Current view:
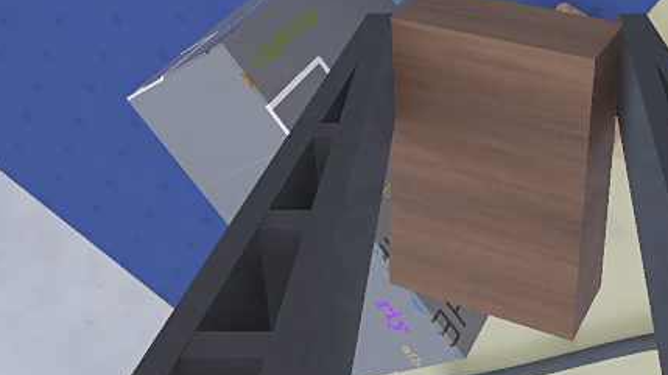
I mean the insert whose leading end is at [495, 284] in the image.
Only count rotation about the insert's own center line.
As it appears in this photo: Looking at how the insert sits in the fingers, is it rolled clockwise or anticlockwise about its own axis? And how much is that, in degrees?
23° clockwise

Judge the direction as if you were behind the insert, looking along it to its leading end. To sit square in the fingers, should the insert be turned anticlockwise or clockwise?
Anticlockwise
